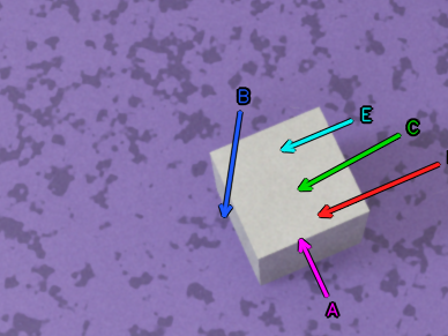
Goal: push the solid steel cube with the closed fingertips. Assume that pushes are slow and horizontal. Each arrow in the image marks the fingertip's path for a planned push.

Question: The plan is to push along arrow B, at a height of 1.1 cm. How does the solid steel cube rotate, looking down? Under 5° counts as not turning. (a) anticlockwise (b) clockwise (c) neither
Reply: a

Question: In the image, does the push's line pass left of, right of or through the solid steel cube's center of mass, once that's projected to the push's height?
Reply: Left of it

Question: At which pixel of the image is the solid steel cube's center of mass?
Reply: [288, 199]

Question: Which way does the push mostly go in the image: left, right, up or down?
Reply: down

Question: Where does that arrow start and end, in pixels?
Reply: From [240, 112] to [224, 215]
